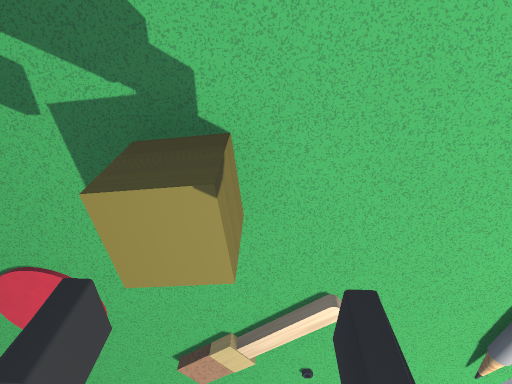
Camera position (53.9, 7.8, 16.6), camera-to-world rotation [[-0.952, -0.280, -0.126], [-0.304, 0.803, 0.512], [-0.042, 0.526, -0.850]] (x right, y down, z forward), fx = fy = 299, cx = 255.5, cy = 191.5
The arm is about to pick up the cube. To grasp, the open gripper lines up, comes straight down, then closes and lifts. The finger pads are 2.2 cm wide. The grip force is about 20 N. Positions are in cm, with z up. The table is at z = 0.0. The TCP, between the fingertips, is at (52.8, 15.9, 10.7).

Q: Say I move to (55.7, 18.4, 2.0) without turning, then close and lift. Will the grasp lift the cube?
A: Yes

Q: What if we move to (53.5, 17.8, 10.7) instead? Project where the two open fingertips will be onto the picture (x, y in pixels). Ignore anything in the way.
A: (82, 335) and (294, 345)
